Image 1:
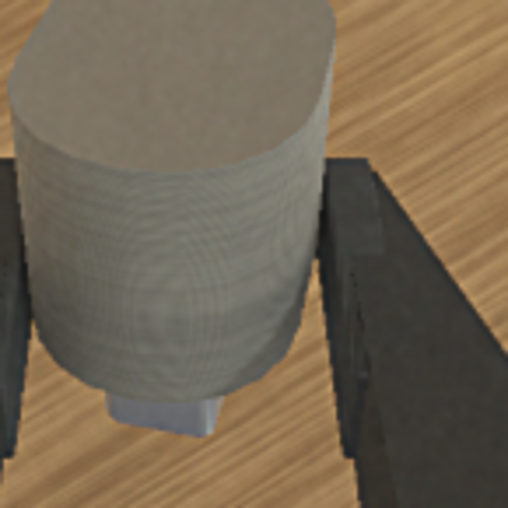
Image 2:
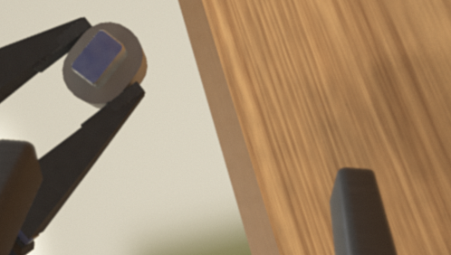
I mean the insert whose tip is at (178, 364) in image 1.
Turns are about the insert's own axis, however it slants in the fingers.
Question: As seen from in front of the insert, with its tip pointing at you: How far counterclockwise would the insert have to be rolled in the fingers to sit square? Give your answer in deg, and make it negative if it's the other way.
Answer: -13

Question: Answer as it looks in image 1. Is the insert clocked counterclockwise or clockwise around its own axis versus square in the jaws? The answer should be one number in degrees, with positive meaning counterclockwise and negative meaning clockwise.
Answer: -13
